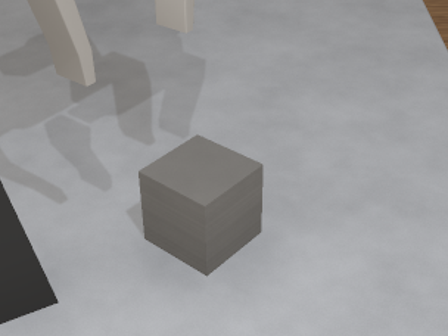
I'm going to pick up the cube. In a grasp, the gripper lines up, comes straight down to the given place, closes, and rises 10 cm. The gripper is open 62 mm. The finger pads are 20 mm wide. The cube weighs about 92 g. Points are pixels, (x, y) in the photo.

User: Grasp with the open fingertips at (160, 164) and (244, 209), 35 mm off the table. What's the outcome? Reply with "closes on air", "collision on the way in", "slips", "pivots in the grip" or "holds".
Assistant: holds
